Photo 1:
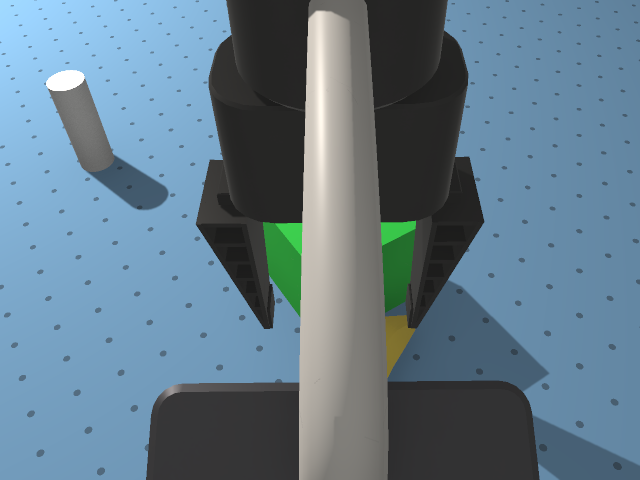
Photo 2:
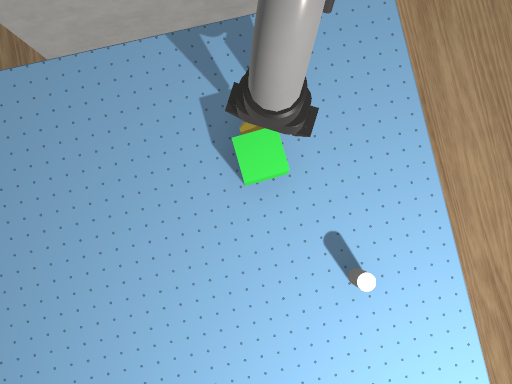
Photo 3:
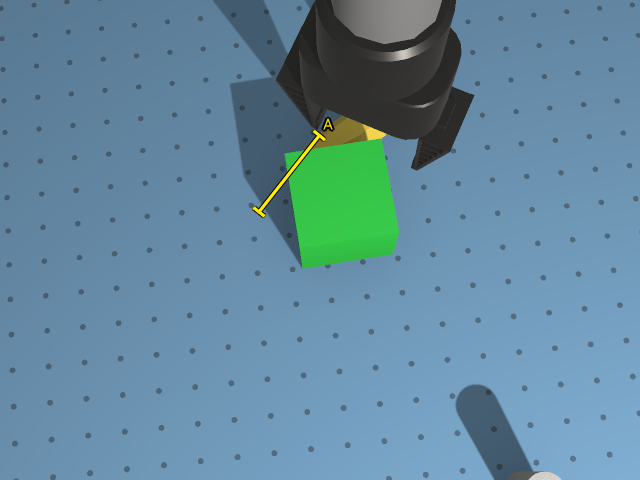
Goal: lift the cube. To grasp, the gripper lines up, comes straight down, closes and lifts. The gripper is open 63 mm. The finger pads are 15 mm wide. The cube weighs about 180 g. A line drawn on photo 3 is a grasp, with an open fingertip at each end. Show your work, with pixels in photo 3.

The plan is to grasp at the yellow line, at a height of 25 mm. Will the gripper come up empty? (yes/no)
Open fingertips: [259, 211] and [319, 135]
Way in: clear.
The fingers overlap it by 34 mm from their tips.
They meet a corner or a slope.
That's too steep for friction to hold.
Answer: yes
